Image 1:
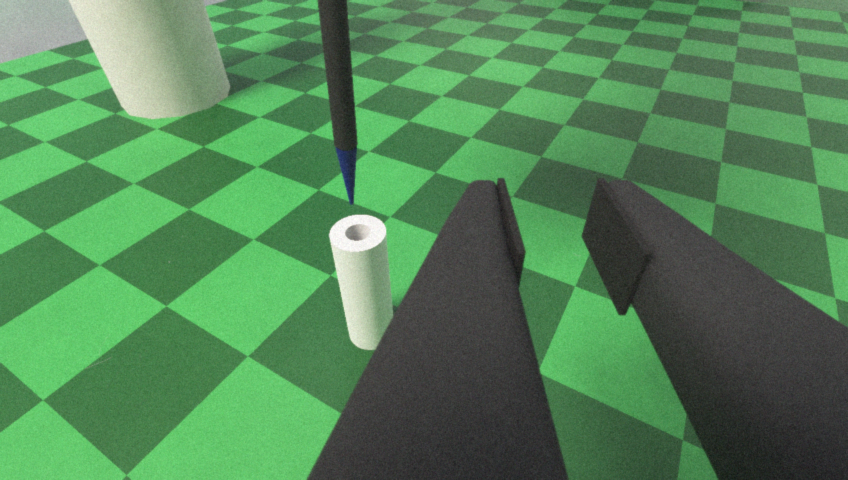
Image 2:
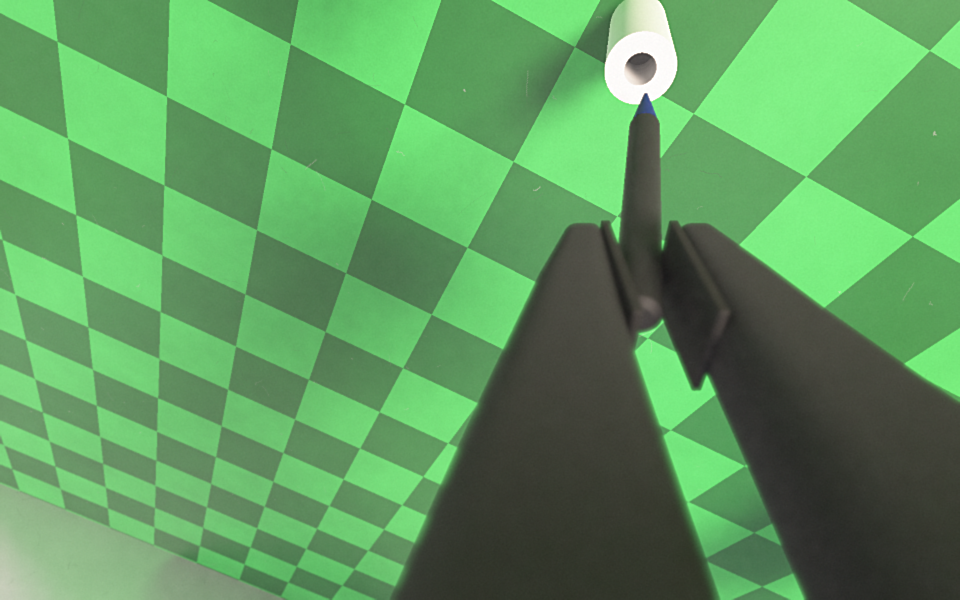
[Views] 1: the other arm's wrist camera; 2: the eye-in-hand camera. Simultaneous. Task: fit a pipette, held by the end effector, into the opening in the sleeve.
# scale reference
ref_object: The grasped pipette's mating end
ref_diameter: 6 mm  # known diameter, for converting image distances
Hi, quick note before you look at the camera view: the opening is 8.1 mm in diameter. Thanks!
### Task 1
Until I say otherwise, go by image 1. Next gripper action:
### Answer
Swing the pipette's rear end 2 degrees to the left, pivoting on its tip. Move the pipette 4.0 mm toward the viewer. Then push it straight in.
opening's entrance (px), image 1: [357, 232]
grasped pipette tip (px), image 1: [351, 203]
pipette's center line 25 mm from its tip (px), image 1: [344, 127]
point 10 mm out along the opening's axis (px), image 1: [354, 206]
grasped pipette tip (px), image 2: [645, 94]
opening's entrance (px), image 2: [640, 69]
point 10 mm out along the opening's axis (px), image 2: [641, 81]
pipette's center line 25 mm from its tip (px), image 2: [644, 136]
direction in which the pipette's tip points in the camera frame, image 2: [0.24, -0.63, 0.74]
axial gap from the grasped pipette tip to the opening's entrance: 8.3 mm
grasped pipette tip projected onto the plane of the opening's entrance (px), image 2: [644, 84]
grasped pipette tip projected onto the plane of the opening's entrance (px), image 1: [354, 224]
